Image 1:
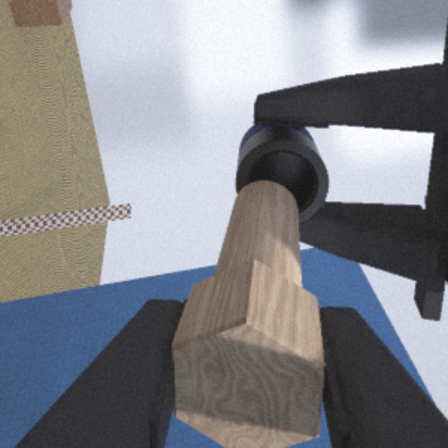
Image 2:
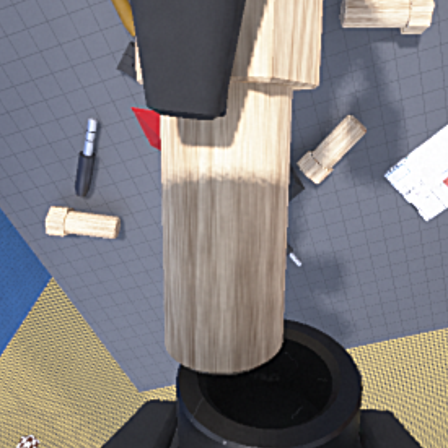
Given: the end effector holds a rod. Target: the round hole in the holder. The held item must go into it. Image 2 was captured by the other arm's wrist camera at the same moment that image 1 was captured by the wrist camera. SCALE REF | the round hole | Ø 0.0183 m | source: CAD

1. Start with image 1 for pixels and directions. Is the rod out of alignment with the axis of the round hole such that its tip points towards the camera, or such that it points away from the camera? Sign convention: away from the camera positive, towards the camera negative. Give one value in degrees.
0.7
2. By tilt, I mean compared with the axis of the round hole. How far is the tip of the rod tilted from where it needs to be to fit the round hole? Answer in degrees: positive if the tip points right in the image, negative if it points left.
+4.7°
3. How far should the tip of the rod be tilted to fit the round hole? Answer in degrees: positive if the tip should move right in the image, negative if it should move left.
-4.7°
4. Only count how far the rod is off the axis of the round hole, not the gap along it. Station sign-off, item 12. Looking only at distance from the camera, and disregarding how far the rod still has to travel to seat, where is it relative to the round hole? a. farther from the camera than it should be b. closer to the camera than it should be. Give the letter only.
a
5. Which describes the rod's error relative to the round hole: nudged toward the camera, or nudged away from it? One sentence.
It's nudged away from the camera.
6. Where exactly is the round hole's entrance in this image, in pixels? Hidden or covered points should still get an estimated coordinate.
(282, 184)
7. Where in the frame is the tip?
(265, 208)
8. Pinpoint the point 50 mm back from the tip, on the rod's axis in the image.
(246, 379)
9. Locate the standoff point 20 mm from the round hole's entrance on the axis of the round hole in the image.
(288, 224)
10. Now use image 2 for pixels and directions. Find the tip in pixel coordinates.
(224, 342)
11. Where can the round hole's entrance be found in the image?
(269, 369)
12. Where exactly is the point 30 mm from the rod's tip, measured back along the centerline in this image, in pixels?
(226, 149)
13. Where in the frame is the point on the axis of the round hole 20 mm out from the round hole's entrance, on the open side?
(272, 240)
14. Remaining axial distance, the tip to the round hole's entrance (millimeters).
0.8 mm
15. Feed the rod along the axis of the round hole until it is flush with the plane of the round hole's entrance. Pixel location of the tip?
(224, 346)
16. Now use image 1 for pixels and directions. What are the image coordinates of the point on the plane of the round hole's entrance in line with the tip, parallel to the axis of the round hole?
(265, 207)
